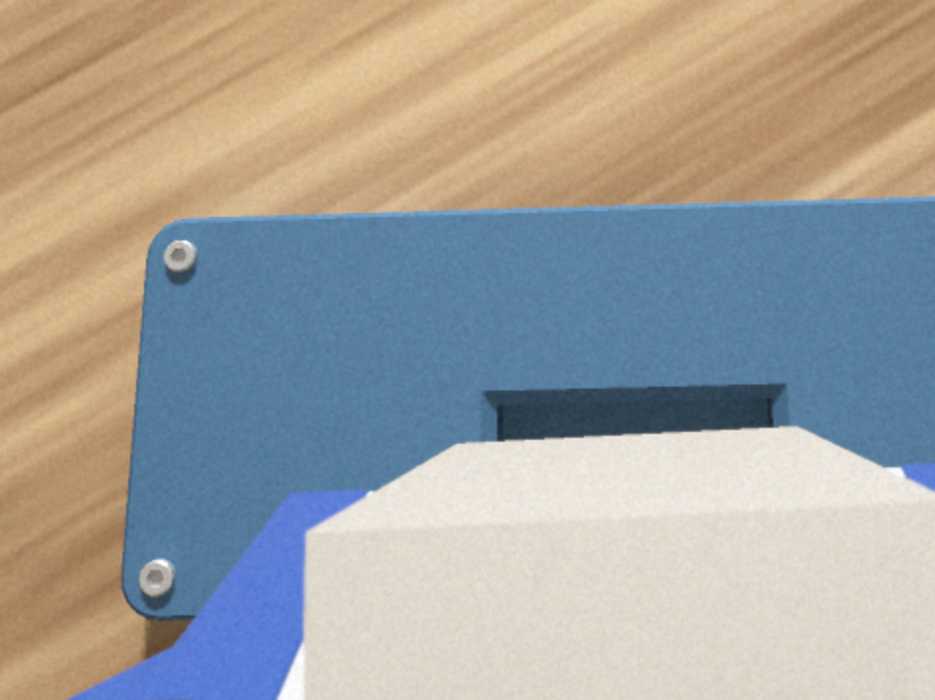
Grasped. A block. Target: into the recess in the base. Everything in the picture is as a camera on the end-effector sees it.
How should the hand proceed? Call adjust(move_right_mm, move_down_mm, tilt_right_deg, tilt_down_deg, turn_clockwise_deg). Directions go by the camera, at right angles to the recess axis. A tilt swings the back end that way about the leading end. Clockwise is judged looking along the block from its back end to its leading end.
adjust(0.0, -0.6, -1, 0, 1)

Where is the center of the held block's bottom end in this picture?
(630,502)

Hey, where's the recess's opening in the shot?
(635,462)

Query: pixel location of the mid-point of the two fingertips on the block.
(637,559)

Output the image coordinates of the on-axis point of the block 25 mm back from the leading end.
(632,547)

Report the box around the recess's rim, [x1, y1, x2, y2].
[494, 398, 780, 527]

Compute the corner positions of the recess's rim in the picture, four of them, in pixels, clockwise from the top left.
(495,405), (773,398), (780,521), (494,527)

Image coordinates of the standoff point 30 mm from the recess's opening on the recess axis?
(630,491)

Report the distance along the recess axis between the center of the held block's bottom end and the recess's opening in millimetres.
Can't tell exactly from nearly end-on: about 20 to 36 mm. A look from the side would settle it.

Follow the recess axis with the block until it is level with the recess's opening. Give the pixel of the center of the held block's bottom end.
(635,467)

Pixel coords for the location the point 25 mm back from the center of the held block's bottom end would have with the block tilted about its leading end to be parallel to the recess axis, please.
(624,545)
